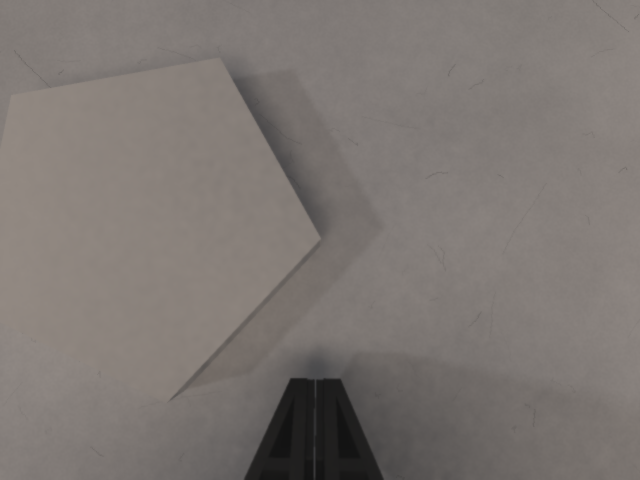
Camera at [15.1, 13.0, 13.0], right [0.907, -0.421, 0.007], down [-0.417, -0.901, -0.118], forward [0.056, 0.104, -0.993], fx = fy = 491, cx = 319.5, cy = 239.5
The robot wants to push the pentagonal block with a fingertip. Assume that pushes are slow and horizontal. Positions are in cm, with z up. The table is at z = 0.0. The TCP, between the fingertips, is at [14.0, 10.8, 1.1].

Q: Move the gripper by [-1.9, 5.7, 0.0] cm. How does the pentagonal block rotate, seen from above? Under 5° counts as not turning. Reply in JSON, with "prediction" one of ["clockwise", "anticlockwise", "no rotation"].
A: {"prediction": "no rotation"}
